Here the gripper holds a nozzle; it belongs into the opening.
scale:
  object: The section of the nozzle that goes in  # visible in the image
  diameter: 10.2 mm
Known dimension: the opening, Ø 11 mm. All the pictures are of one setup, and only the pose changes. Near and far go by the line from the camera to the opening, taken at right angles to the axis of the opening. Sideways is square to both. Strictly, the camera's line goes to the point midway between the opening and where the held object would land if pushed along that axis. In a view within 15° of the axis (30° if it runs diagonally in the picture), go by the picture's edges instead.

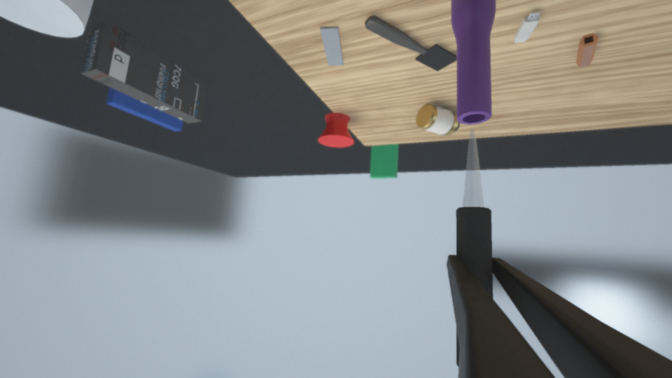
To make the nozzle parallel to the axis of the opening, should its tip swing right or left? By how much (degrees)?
0°
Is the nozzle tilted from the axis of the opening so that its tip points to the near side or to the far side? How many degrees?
0°
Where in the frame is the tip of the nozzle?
(472,129)
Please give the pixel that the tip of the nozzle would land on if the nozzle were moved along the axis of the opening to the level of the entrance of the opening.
(472,120)
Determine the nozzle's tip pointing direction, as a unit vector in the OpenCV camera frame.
[0.06, -0.99, 0.15]
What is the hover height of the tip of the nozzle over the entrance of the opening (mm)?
5.1 mm

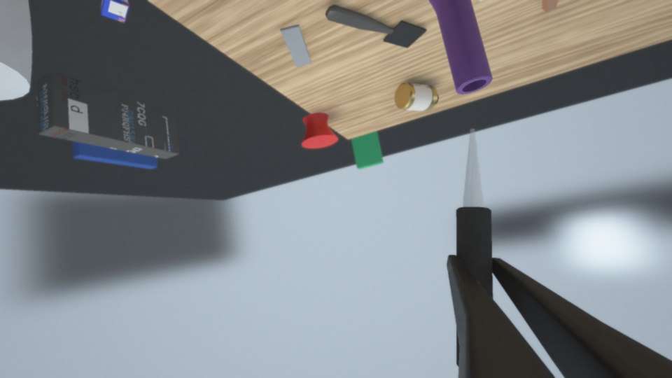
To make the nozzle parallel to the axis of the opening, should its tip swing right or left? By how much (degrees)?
left, 12°
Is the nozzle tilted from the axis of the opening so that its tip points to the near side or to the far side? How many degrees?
far side, 8°
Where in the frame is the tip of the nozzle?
(472,129)
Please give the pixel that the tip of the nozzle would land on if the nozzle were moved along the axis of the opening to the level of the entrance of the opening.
(464,98)
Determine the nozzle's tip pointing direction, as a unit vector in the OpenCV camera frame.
[0.06, -0.99, 0.15]
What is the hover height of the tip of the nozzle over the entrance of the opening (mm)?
17.7 mm

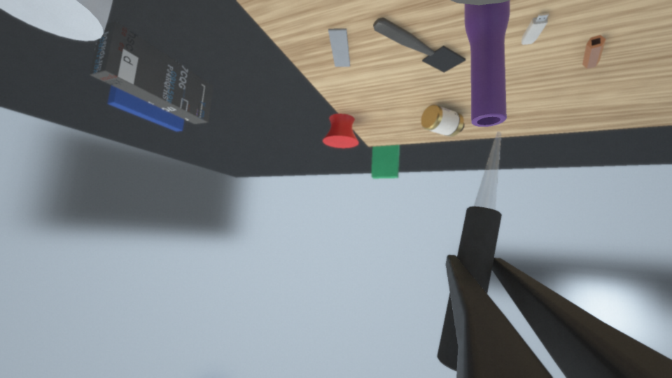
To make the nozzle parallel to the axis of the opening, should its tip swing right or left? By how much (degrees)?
left, 10°
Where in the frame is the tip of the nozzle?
(499,132)
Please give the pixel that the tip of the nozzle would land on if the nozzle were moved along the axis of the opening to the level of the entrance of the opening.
(498,121)
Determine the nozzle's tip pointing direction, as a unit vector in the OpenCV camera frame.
[0.26, -0.96, 0.13]
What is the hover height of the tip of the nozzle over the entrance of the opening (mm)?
6.3 mm

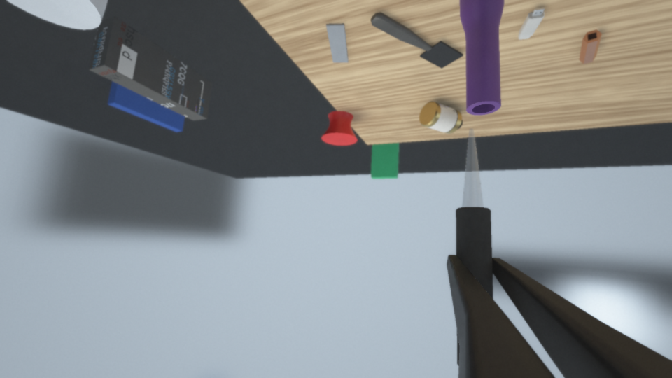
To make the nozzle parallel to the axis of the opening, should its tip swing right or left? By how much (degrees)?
0°
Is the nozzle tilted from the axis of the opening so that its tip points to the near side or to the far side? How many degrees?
near side, 1°
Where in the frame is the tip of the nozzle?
(471,129)
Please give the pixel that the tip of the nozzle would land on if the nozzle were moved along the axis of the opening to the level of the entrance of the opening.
(471,108)
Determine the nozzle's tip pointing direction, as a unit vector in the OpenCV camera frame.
[0.05, -0.99, 0.15]
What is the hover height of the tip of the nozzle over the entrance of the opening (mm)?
11.8 mm
